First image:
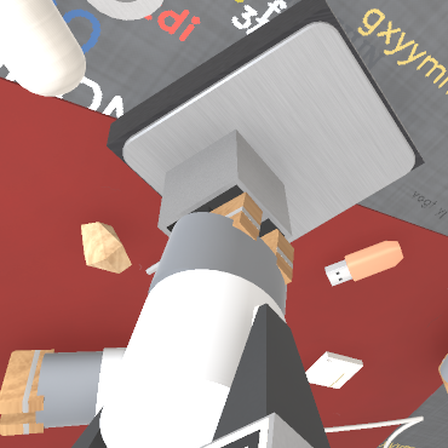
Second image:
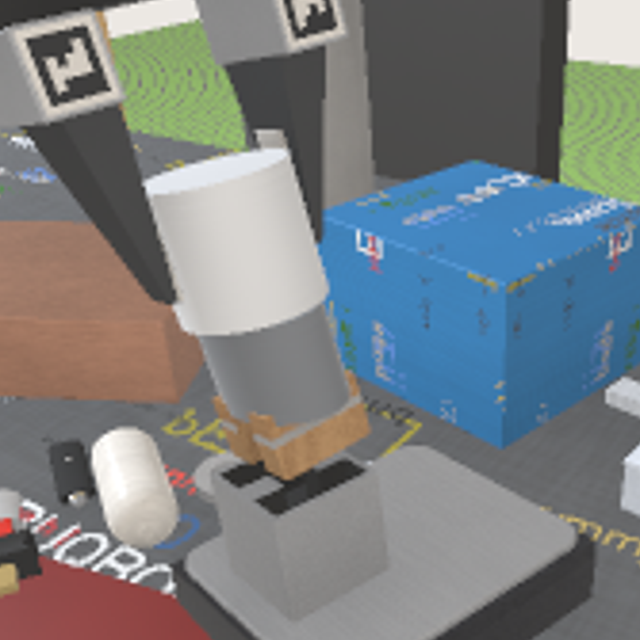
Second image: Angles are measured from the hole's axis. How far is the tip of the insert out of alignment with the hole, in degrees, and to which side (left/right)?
8 degrees, right
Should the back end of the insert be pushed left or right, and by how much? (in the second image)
Right, 8°
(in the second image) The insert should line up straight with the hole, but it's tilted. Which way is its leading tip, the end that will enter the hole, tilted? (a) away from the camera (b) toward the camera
b
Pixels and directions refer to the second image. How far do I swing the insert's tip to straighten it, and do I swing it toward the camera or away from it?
5°, away from the camera
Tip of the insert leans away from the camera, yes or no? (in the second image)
No
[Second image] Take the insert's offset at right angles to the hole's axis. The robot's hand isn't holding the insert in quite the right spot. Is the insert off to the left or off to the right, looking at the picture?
It's off to the right.
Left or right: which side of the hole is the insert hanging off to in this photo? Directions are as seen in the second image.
right
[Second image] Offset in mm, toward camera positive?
-2.4 mm
